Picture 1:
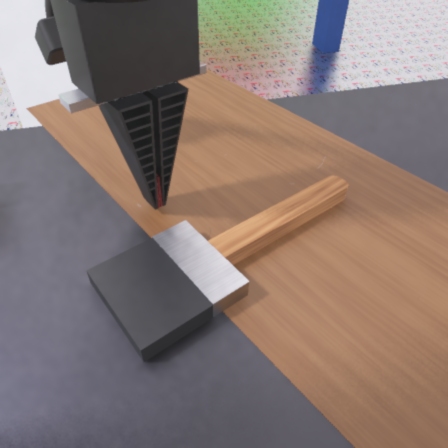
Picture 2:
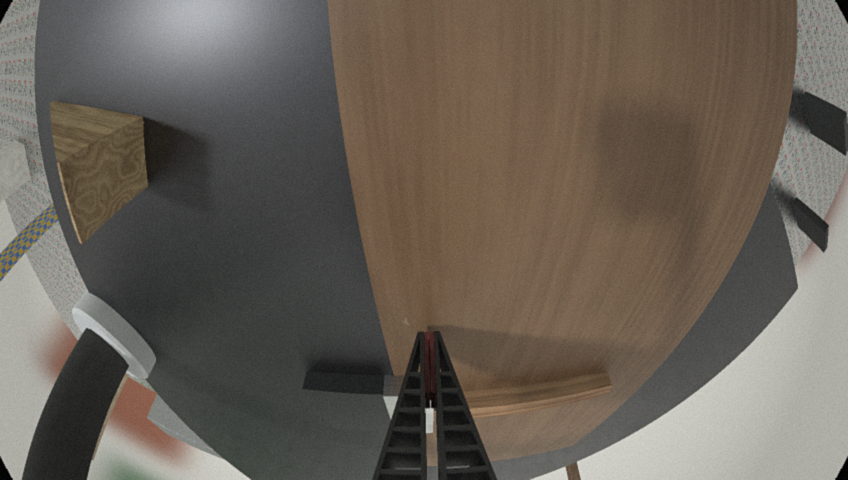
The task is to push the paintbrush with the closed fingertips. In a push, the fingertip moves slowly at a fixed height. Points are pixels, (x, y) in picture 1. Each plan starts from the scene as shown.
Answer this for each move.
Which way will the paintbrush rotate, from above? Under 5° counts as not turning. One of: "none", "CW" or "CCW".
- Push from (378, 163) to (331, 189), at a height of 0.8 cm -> none
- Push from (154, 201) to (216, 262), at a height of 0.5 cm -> none
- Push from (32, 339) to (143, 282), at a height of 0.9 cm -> none
